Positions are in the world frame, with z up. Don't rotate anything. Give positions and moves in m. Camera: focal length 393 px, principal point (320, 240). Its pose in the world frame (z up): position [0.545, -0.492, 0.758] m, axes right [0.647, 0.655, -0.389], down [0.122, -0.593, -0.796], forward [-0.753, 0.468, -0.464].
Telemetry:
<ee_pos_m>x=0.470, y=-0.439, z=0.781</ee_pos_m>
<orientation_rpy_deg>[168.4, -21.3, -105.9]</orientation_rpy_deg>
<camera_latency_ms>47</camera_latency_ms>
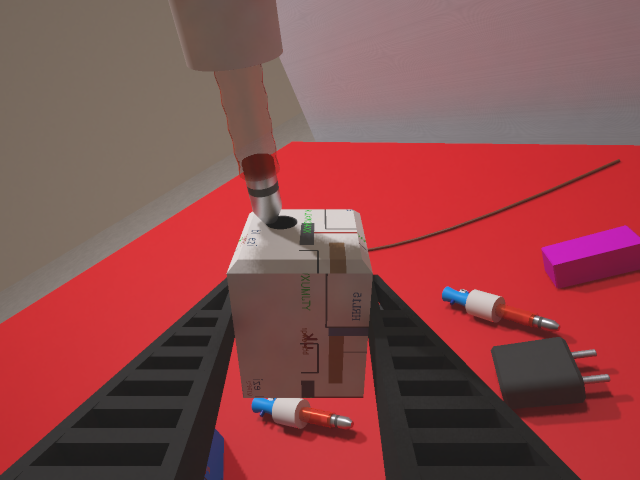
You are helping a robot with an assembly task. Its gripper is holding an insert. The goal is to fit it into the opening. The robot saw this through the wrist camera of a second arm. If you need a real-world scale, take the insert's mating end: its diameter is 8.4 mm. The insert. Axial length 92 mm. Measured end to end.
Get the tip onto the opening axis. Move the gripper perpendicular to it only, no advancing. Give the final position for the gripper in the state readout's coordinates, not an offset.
x=0.473, y=-0.437, z=0.780
